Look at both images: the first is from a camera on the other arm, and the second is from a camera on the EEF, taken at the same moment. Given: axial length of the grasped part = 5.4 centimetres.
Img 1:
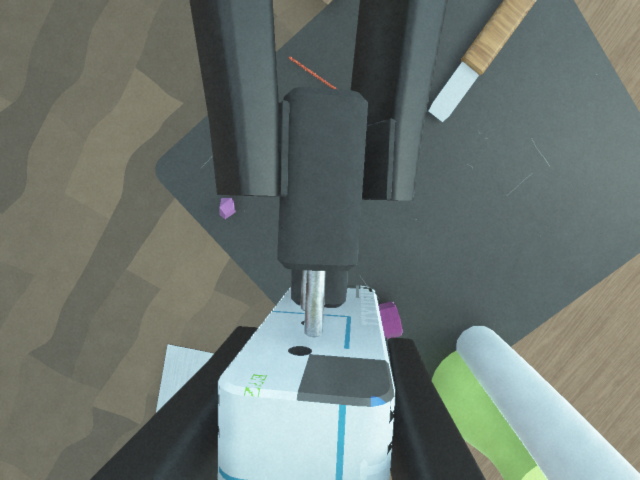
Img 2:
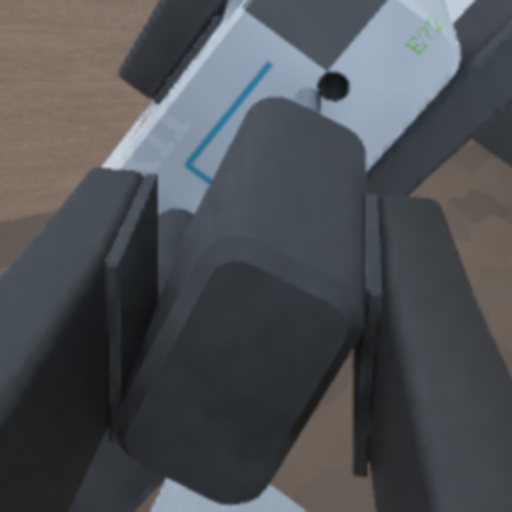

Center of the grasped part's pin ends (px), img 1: [310, 320]
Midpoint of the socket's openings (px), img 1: [306, 335]
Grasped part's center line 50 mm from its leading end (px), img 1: [320, 121]
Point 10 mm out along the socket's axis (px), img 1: [307, 296]
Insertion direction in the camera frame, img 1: [-0.04, 0.99, 0.11]
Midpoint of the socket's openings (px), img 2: [298, 127]
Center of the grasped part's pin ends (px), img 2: [282, 146]
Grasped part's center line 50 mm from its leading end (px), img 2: [236, 363]
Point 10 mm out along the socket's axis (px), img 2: [293, 157]
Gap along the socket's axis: 0.28 cm
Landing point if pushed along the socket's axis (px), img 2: [284, 138]
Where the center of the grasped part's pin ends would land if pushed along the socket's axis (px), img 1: [309, 331]
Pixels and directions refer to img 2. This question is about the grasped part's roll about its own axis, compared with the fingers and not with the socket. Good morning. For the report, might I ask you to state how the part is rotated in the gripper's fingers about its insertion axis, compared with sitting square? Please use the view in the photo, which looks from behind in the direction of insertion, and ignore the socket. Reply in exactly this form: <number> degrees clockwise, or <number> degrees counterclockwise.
23.0 degrees clockwise
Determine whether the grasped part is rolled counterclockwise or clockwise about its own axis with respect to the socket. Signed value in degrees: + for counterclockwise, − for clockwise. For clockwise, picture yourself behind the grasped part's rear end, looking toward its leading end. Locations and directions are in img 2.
+11.3
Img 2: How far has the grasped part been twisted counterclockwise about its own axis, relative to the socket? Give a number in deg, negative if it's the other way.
+11.3
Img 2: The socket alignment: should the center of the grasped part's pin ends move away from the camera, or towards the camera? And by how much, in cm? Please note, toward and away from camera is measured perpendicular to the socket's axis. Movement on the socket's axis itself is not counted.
Towards, 0.24 cm
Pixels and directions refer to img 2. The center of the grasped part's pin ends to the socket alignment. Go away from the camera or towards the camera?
Towards
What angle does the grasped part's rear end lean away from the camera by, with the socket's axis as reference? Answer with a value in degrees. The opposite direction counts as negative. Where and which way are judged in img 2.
-0.4
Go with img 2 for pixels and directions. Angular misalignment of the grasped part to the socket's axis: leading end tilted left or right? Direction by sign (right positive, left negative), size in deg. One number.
+0.7
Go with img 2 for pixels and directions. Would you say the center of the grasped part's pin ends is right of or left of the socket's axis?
Left
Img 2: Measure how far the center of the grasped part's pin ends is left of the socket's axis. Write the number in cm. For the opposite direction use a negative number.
+0.19
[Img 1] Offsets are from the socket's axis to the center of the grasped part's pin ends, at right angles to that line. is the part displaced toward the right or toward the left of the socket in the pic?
toward the right
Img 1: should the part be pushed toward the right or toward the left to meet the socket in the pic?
toward the left
